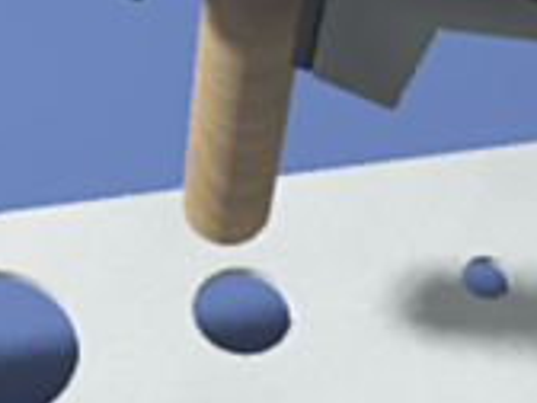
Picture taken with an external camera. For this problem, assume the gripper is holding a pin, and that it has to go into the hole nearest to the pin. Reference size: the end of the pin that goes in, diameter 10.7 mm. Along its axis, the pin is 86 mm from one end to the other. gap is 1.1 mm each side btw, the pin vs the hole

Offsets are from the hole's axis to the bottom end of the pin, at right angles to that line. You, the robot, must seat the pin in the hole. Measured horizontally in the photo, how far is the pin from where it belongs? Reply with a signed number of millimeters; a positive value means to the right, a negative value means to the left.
-3.9 mm

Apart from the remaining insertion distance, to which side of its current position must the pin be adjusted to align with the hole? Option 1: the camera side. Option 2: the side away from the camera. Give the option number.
1

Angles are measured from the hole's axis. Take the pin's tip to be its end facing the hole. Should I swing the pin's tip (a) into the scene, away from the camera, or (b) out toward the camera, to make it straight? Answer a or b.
b

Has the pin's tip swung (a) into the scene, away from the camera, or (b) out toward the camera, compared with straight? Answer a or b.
a

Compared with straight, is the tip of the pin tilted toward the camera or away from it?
The tip is tilted 8° away from the camera.
